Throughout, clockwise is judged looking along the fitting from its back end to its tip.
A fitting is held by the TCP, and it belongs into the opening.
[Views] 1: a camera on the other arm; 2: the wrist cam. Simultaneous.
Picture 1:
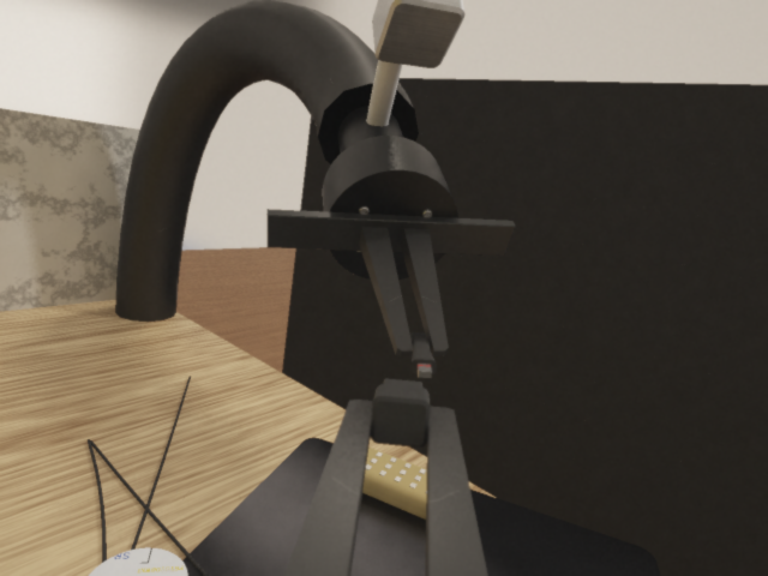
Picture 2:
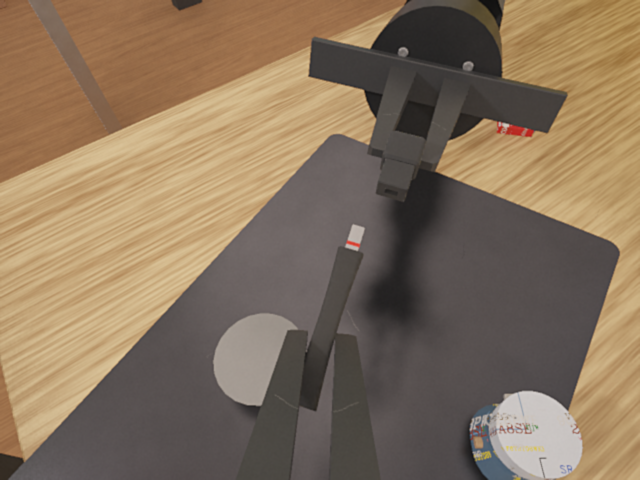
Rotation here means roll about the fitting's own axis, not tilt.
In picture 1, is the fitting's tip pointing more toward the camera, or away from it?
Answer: Toward
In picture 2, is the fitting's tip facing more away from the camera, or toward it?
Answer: Away
